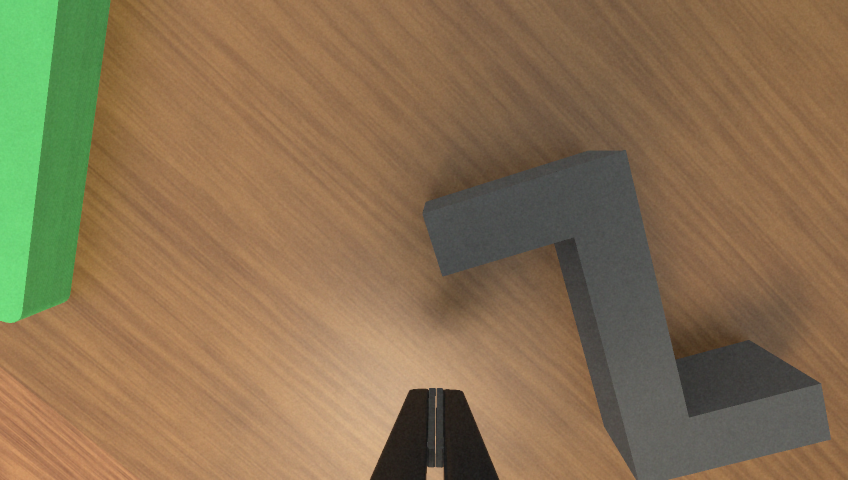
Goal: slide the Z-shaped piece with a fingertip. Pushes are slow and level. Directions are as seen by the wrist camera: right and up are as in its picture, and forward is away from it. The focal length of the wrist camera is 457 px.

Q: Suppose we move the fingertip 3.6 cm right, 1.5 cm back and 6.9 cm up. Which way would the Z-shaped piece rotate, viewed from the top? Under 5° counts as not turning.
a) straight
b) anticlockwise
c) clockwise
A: c
